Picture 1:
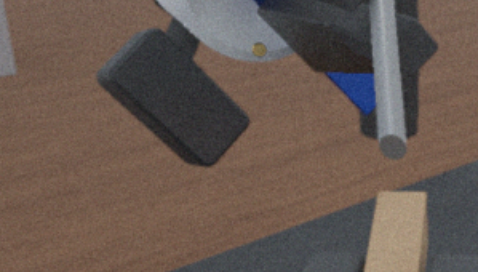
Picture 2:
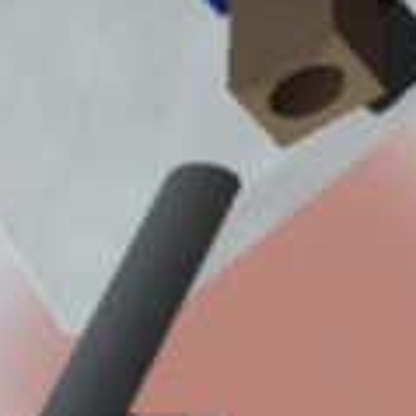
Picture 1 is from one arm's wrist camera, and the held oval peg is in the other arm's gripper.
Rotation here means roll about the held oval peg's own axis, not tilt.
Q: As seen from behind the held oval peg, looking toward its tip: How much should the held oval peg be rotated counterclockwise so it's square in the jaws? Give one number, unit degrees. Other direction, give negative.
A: -27.3

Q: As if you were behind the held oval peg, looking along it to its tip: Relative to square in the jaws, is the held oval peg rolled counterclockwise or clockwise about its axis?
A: Counterclockwise

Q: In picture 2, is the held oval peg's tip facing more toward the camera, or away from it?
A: Away

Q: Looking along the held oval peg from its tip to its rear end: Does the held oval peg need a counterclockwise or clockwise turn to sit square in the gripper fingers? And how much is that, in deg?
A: Counterclockwise, 27.3 deg

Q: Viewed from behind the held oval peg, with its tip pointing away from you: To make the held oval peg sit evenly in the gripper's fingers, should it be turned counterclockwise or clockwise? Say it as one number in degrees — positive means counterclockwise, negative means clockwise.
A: -27.3
